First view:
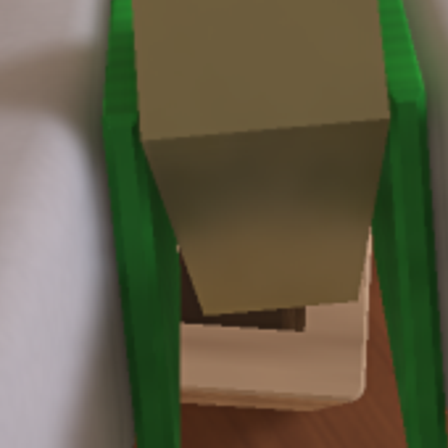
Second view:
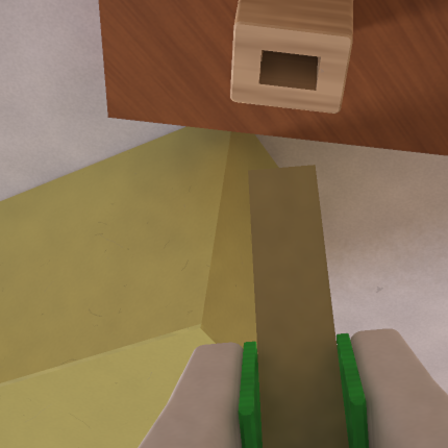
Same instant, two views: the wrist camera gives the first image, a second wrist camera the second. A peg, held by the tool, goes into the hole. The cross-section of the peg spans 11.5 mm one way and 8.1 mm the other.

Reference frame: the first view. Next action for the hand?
Swing the peg's back end 7 degrees to the right and 3 degrees toward the bottom of the picture, pivoting on its tip. Twist it 8 degrees clockwise, as seen from its back end. Move the peg 1 mm to the right and 1 mm toward the top of the picture. Then slide it straight in.
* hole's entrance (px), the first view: (242, 279)
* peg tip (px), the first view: (276, 253)
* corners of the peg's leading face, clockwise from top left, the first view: (196, 206), (346, 192), (357, 301), (204, 315)
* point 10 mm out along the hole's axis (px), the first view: (254, 269)
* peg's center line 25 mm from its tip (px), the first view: (271, 197)
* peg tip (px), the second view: (283, 183)
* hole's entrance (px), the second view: (289, 70)
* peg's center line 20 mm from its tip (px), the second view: (290, 275)
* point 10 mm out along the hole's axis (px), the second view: (286, 102)
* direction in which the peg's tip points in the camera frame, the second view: [-0.08, -0.78, 0.62]
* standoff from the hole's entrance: 33 mm
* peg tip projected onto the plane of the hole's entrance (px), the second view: (293, 67)
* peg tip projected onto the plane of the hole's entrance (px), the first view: (234, 289)
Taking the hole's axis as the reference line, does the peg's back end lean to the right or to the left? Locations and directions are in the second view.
right
